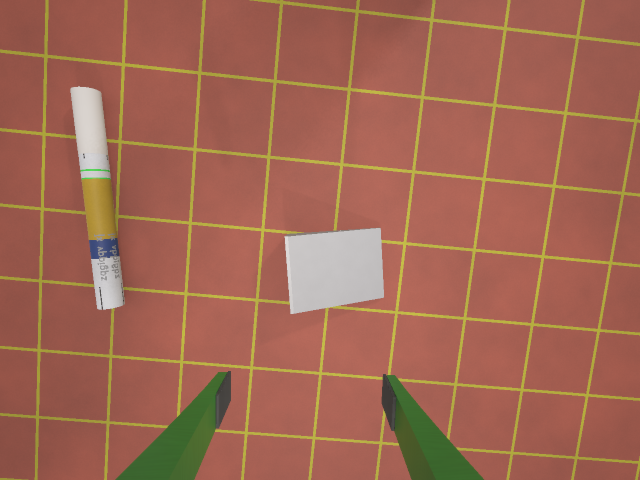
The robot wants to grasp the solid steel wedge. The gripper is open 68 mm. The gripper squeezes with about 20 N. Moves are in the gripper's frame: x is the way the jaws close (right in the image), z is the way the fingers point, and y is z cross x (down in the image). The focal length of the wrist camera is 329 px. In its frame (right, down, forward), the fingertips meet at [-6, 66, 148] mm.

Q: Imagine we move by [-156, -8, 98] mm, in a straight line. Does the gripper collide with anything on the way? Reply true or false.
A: true

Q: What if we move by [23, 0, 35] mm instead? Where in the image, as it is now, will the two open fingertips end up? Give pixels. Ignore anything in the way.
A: [287, 353] and [409, 355]

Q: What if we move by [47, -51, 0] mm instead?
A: [339, 277] and [492, 281]

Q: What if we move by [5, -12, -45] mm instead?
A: [211, 427] and [429, 430]

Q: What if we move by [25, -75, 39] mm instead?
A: [296, 218] and [419, 221]
